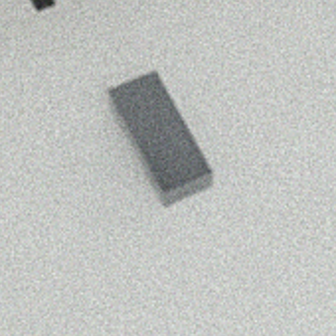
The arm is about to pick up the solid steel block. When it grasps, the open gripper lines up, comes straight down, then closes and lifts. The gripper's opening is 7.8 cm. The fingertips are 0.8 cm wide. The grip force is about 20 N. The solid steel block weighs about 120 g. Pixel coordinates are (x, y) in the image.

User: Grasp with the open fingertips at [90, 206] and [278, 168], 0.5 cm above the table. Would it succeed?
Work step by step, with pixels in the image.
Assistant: Way in: clear.
The fingers overlap it by 0.7 cm from their tips.
Width at the pads: 2.3 cm
Once gripped, the pads press on it about 5° from head-on.
Weight: about 120 g
Center of mass: [159, 138], 2.5 cm horizontally from the middle of where it's gripped
The pads can hold that.
Answer: Yes.
